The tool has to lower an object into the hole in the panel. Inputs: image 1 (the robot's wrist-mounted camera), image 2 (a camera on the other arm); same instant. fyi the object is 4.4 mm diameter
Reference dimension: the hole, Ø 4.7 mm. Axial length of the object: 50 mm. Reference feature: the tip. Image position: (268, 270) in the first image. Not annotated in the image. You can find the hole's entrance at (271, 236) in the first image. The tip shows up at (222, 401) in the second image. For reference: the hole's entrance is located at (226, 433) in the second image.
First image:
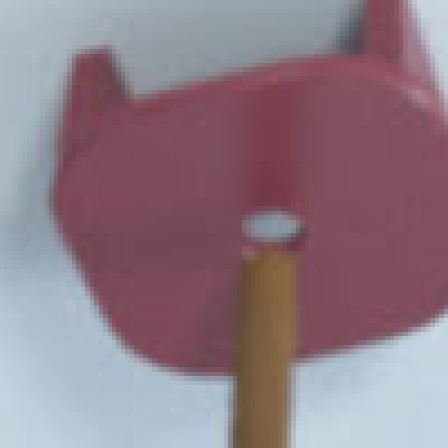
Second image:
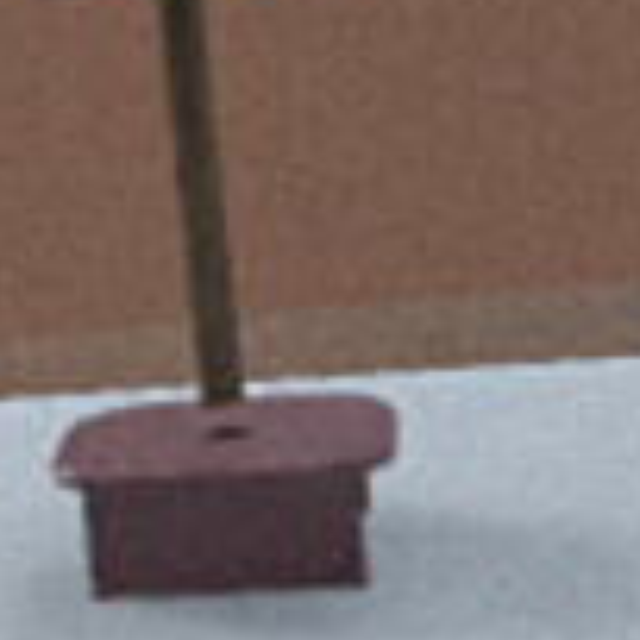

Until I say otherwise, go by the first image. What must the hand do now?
It's lined up and straight, so slide it straight in.
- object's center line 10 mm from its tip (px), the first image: (262, 390)
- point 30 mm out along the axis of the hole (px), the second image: (193, 117)
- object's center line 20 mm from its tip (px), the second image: (199, 191)
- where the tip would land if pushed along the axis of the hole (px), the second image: (226, 433)
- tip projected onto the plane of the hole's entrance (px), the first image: (269, 236)
